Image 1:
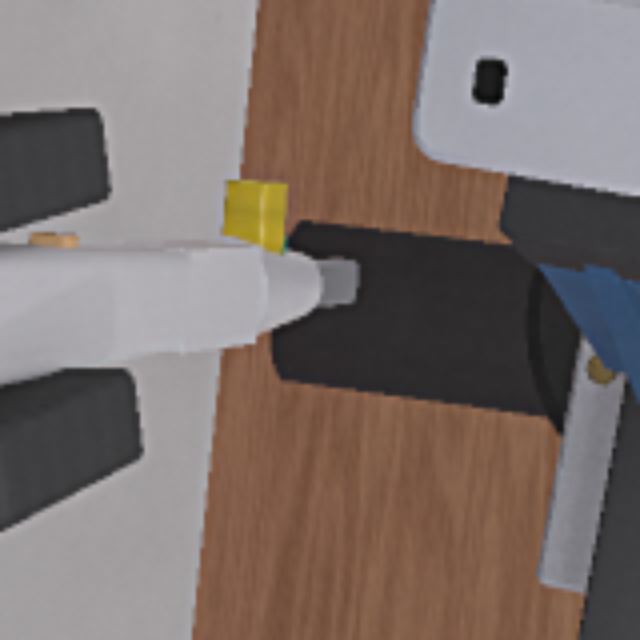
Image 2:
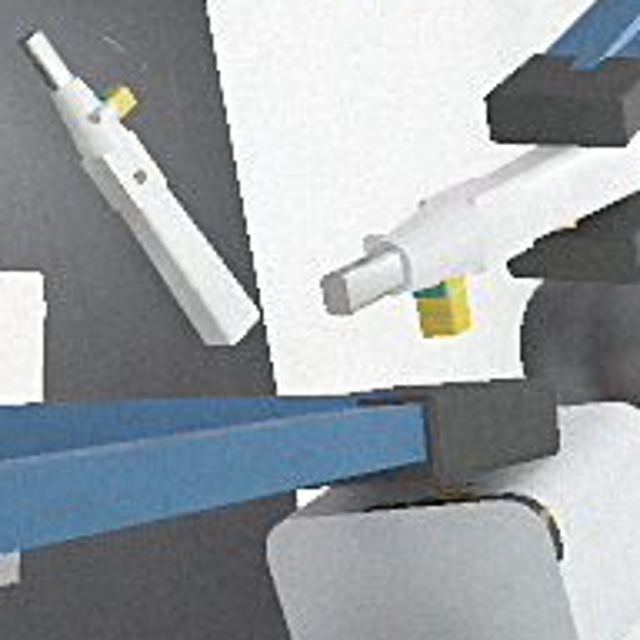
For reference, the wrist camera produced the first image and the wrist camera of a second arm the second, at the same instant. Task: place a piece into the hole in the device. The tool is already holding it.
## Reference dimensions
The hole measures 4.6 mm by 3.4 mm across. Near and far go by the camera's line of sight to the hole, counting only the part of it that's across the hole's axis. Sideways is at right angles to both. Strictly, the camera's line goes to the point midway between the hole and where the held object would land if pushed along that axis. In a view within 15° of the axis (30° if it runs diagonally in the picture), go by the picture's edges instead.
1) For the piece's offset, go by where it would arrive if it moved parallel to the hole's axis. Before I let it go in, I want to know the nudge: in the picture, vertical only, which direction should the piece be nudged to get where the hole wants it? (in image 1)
Up
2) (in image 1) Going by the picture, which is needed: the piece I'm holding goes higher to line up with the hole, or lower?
higher
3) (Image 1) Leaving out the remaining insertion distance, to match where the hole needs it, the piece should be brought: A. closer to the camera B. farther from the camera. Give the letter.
A
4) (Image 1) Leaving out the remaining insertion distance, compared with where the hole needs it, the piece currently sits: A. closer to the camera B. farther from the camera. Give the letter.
B
